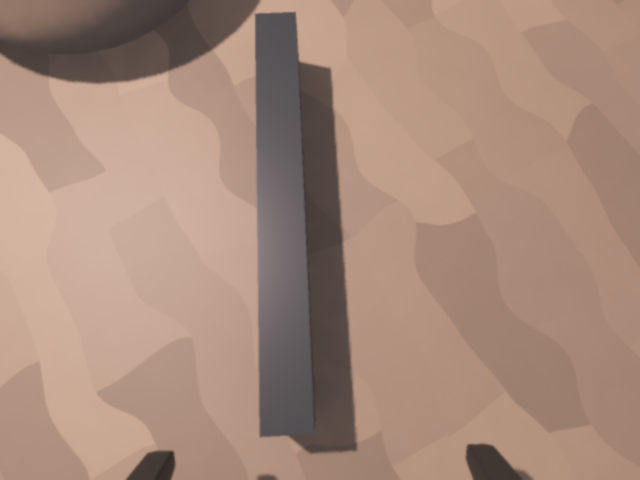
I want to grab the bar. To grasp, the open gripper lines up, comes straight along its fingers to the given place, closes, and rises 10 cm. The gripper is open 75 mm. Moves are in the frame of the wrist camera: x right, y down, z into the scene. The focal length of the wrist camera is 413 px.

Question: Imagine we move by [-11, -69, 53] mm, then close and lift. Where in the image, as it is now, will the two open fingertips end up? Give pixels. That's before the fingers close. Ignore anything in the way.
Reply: [194, 205] and [388, 202]

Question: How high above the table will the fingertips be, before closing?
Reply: 11 mm

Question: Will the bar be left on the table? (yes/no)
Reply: no
